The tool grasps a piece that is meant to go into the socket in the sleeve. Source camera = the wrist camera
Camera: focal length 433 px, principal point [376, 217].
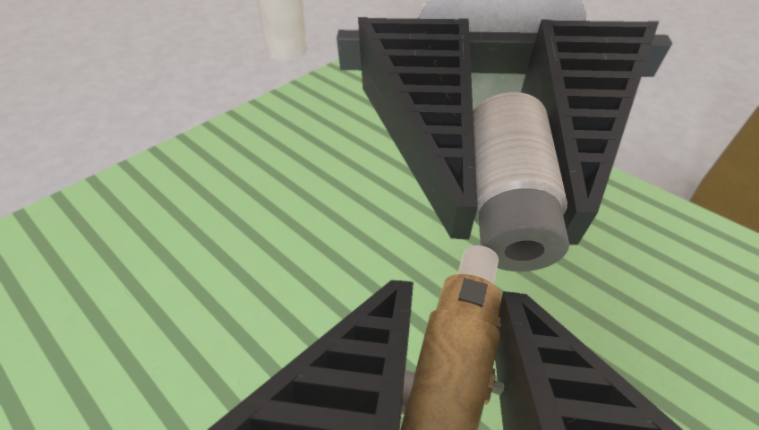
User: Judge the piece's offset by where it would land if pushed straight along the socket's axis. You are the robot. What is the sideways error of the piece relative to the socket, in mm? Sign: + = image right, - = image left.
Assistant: -10 mm
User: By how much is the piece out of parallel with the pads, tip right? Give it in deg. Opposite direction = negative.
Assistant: +12
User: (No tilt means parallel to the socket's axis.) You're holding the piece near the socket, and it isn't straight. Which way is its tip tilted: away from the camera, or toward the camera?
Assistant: away
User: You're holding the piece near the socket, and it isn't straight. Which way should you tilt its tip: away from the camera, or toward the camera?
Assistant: toward
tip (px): [481, 255]
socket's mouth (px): [524, 251]
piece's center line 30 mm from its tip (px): [450, 380]
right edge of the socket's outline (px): [544, 249]
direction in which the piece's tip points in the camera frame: [0.33, -0.75, 0.57]
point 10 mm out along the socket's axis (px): [529, 290]
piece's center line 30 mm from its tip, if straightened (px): [490, 390]
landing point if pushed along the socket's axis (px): [480, 250]
